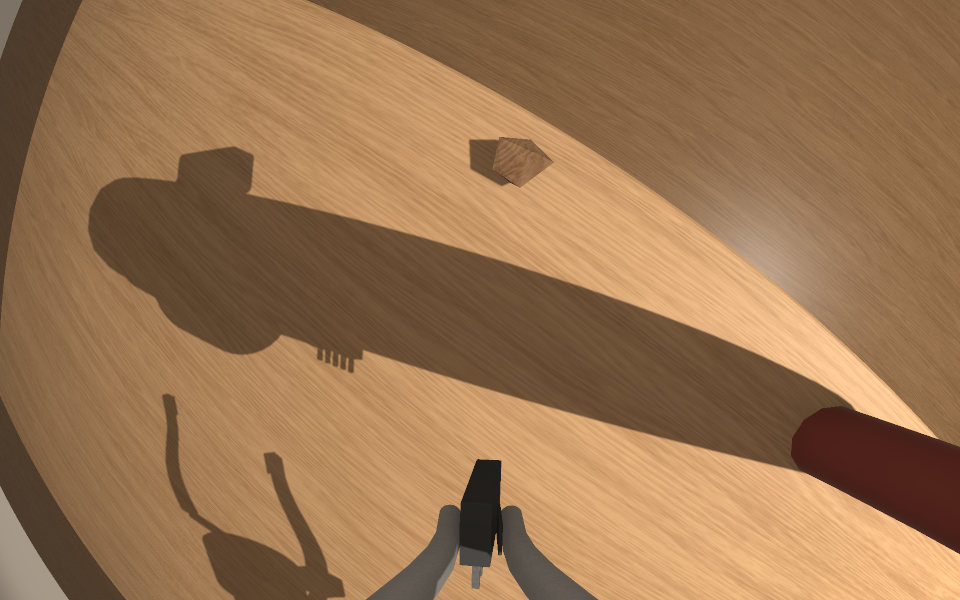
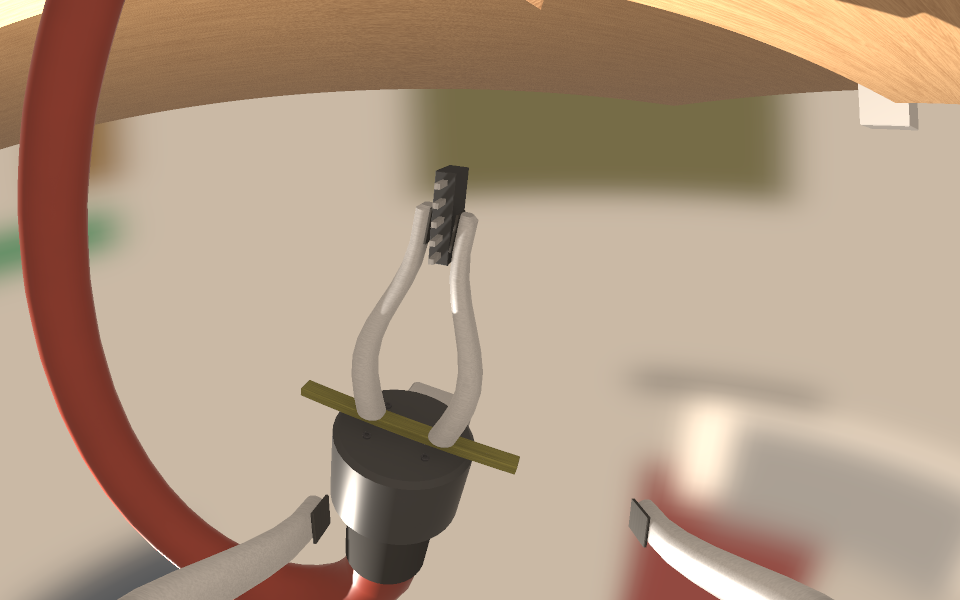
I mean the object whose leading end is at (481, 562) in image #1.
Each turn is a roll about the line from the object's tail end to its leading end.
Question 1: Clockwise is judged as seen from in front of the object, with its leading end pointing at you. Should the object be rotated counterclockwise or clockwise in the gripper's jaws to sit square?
clockwise

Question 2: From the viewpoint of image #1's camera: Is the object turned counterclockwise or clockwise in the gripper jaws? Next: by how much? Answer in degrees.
clockwise, 7°

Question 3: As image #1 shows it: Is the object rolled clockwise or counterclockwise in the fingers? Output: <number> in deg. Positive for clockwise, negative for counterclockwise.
+7

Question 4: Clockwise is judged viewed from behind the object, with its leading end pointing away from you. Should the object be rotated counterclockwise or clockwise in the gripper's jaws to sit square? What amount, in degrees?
counterclockwise, 7°
